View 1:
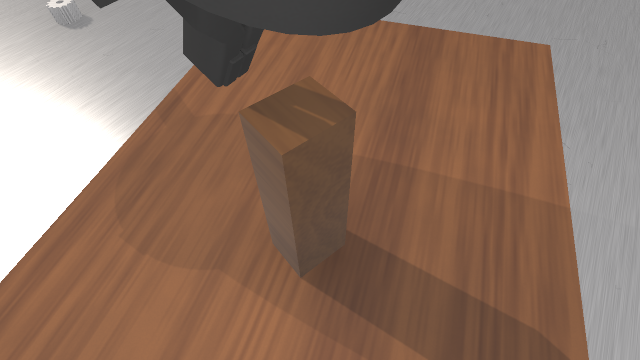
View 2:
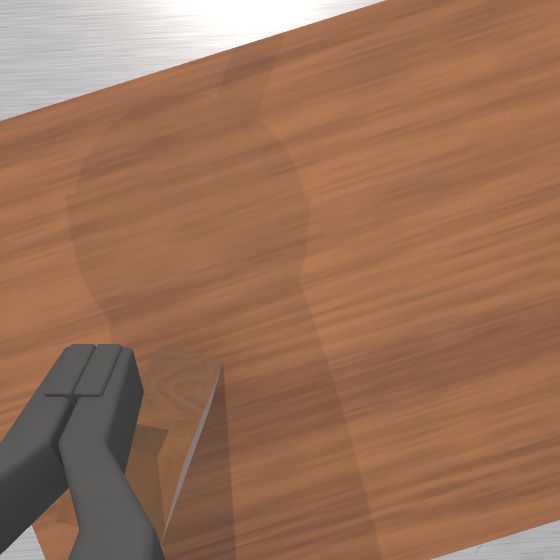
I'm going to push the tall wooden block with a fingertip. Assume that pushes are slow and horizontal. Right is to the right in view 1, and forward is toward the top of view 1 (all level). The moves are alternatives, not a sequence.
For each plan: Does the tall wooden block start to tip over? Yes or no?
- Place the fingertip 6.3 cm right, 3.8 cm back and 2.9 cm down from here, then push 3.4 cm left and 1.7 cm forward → Yes
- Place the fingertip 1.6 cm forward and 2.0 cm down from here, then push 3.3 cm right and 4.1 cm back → Yes
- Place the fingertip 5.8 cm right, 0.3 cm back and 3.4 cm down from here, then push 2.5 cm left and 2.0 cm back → Yes
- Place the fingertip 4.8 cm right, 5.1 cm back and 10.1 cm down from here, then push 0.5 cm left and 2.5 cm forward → No
